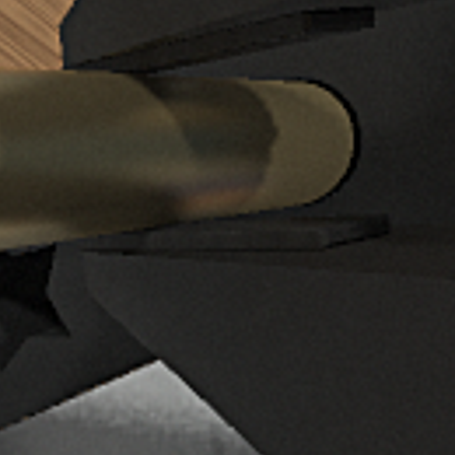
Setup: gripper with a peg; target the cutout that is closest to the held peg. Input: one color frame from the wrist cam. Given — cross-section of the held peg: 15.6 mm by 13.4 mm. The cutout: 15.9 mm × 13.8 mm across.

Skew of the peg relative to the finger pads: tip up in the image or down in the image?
Down
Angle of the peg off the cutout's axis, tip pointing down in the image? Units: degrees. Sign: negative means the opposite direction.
+3
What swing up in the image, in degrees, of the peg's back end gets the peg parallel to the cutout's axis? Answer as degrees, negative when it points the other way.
-3
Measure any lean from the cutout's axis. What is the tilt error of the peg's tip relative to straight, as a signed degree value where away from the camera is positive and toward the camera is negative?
-4°
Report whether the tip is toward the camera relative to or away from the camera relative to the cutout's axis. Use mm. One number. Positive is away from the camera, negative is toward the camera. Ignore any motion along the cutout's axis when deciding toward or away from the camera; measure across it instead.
+0.1
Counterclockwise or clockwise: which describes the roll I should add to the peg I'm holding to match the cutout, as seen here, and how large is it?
Counterclockwise, 8°.
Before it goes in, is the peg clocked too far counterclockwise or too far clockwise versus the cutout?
clockwise
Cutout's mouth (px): (294, 143)
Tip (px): (291, 144)
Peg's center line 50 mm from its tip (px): (32, 157)
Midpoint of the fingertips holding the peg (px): (98, 156)
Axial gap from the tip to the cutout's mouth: 0.7 mm
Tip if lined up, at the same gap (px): (292, 143)
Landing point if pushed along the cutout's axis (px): (293, 144)
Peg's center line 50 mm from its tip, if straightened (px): (78, 181)
